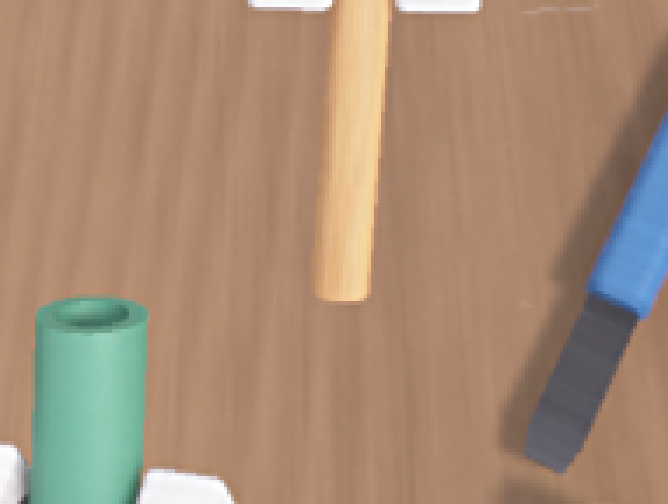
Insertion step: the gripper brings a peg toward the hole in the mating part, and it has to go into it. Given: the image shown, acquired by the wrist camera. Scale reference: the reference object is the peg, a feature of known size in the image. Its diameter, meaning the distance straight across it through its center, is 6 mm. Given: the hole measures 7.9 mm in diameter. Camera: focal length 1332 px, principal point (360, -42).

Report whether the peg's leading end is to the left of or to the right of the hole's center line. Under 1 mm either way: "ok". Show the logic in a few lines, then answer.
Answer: Tip at (339, 290), hole at (91, 313)
Gap along the axis ≈ 3.5 mm
Pushed straight in, it lands at (338, 323)
Its miss has a component of 246.4 px to the right
Scale that way ≈ 9.59 px/mm
Offset = 246.4 / 9.59 = 25.7 mm
=> Right
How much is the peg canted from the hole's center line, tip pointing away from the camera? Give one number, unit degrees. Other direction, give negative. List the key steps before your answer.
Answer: If it were straight, the peg would be seen about 72° from end-on
It's seen about 68° from end-on
Its back end leans 72 - 68 = 4° nearer to the camera, so its tip points further from the camera
=> 4
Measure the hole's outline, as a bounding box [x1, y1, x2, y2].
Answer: [53, 301, 130, 327]
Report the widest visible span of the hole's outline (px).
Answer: 77
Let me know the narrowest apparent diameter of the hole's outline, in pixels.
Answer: 26
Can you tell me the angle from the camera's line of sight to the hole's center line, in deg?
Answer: 71
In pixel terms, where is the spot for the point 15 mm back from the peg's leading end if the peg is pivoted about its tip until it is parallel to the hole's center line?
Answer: (346, 149)
